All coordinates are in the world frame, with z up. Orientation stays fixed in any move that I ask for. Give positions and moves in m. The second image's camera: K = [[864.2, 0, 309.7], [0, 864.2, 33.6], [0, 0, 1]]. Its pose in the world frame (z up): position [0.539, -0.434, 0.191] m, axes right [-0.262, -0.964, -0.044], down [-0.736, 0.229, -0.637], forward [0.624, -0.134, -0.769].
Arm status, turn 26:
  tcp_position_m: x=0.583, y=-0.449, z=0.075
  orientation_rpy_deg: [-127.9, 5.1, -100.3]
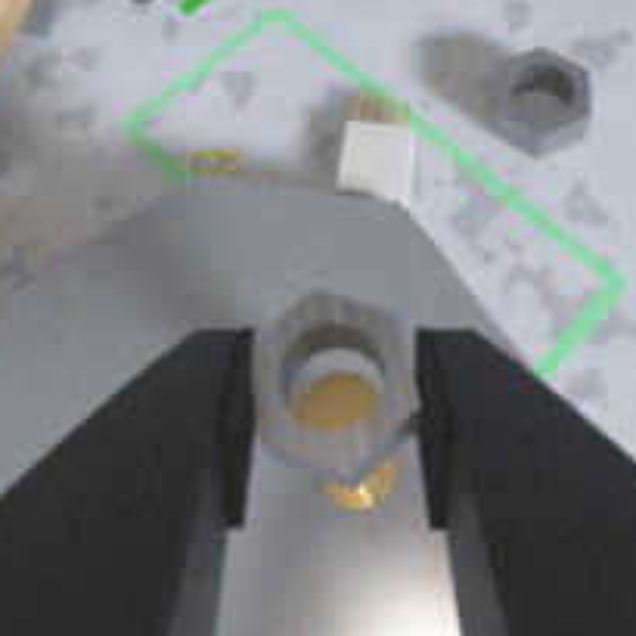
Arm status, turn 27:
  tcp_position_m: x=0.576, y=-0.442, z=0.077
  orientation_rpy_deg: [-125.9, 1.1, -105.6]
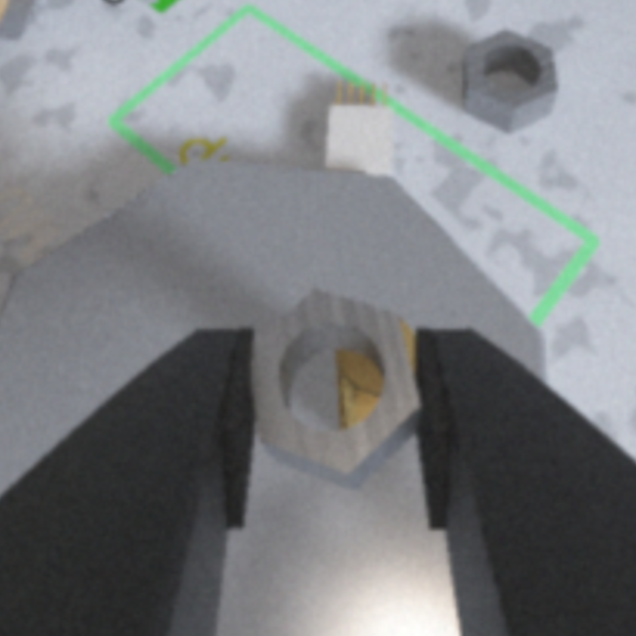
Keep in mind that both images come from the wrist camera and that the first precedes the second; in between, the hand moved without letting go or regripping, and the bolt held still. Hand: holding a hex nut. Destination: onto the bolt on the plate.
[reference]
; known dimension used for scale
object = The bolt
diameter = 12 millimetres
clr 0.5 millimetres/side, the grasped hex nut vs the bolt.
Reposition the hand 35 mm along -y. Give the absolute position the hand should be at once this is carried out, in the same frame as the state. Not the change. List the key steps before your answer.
Now at x=0.576, y=-0.442, z=0.077
Move by x=0.000, y=-0.035, z=0.000
x: 0.576 + 0.000 = 0.576
y: -0.442 - 0.035 = -0.477
z: 0.077 + 0.000 = 0.077
So: x=0.576, y=-0.477, z=0.077
